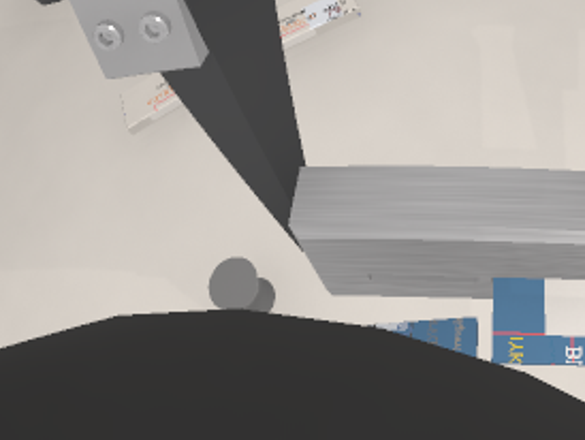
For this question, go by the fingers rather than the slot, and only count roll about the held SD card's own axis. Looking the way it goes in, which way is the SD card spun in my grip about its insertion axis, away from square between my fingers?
Counterclockwise
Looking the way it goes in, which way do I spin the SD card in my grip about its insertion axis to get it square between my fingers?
Clockwise
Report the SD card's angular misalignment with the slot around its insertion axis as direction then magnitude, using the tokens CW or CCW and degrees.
CCW 7
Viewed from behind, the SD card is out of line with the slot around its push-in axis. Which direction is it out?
Counterclockwise
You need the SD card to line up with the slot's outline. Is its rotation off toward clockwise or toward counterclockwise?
It's off toward counterclockwise.
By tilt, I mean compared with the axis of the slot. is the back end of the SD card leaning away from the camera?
no
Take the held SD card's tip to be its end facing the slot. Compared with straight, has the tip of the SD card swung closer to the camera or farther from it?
farther
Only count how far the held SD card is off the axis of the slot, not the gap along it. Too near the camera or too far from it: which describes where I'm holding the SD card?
Too near the camera.
